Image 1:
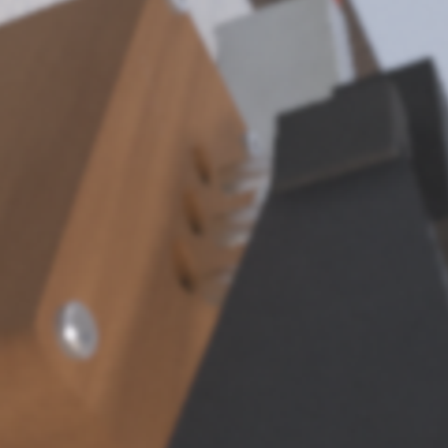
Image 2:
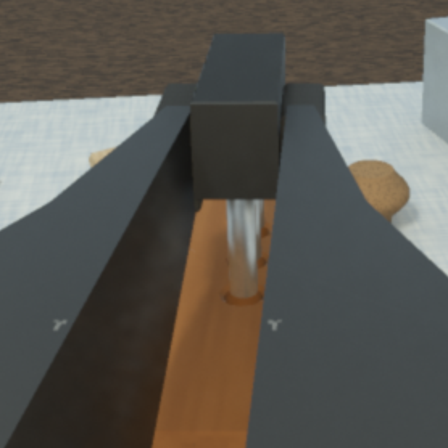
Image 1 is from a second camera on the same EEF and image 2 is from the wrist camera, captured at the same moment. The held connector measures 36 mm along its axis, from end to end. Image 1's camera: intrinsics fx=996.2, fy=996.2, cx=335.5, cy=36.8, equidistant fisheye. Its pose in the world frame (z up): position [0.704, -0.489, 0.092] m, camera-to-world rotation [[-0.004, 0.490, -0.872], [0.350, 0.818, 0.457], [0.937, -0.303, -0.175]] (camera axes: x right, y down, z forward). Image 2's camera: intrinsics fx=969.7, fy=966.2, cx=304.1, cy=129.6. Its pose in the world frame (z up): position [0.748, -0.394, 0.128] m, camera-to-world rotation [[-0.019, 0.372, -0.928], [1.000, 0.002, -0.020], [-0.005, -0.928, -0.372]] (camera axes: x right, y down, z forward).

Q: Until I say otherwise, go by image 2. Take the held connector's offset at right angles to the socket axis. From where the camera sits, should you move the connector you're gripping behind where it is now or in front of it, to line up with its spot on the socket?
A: Behind

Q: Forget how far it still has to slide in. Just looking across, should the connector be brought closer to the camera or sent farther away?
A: farther away

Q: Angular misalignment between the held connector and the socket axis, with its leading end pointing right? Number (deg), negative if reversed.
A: 0

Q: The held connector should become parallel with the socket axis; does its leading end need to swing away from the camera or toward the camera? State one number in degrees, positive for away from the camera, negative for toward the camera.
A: 0
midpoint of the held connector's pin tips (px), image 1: (215, 231)
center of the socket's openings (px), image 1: (194, 211)
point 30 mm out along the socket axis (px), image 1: (385, 156)
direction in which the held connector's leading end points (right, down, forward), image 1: [-0.94, 0.30, 0.17]
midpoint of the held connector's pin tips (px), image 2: (248, 255)
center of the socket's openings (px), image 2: (247, 259)
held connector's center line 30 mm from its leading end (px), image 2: (243, 98)
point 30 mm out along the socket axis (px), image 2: (243, 109)
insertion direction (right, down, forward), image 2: [0.01, 0.93, 0.37]
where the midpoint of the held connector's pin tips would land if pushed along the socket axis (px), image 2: (248, 274)
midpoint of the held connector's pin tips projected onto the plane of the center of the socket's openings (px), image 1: (191, 238)
